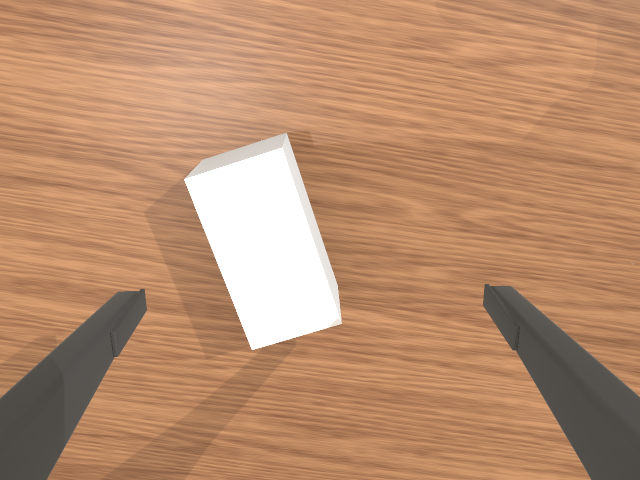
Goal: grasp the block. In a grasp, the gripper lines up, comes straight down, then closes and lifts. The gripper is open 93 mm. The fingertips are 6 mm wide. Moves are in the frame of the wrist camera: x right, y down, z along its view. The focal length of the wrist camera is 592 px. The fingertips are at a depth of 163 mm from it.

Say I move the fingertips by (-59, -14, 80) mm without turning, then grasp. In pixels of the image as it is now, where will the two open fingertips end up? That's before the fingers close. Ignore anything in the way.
(59, 246) and (286, 243)

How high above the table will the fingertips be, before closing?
16 mm

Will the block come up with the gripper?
No.

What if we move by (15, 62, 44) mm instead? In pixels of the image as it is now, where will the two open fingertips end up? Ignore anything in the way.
(226, 464) and (492, 459)

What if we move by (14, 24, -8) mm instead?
(190, 396) and (545, 391)

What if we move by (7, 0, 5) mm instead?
(176, 297) and (504, 292)
